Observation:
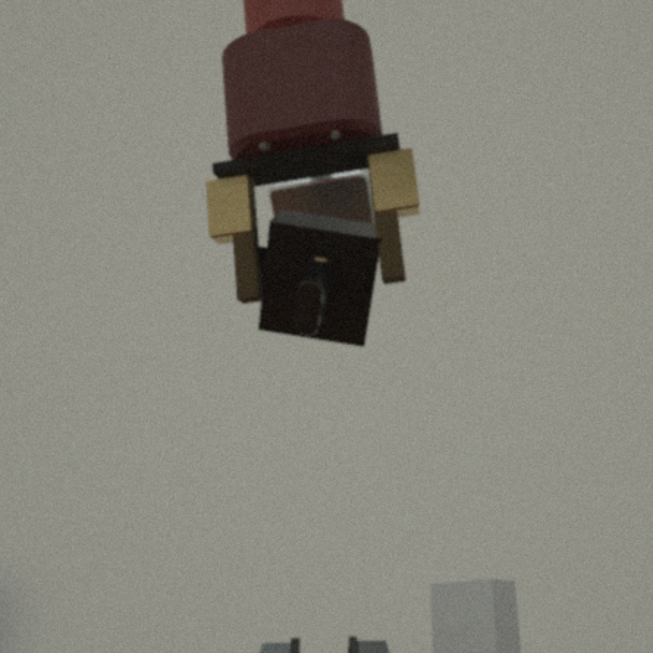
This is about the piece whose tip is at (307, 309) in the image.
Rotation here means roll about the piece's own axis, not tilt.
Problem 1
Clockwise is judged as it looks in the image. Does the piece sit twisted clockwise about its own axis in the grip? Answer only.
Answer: Yes
